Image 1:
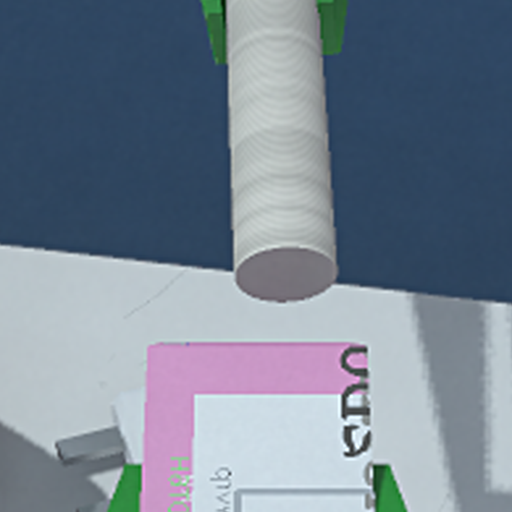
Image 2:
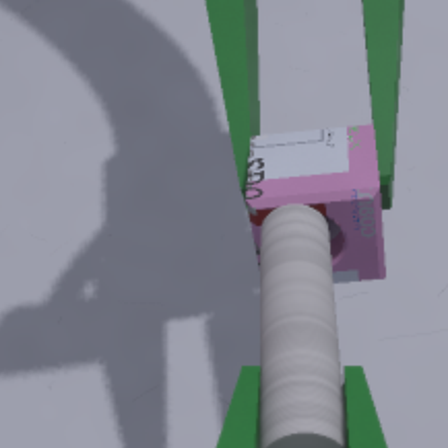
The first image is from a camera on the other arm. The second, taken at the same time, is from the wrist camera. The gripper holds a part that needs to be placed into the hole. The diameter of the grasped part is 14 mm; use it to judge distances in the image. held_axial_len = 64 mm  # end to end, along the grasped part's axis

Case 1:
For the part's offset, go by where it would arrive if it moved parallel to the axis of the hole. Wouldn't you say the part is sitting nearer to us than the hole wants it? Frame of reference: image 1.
Yes

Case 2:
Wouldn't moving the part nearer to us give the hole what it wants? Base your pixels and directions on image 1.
No

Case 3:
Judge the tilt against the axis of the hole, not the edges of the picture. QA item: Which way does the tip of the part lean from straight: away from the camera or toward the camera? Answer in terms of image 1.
The tip leans 1.8° away from the camera.

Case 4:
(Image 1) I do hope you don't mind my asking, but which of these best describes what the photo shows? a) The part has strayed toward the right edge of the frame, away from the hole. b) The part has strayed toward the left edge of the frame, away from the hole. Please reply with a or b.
a

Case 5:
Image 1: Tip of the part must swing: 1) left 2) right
1

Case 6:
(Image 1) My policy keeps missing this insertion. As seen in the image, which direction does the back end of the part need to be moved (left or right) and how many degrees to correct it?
Right, 1.9 degrees
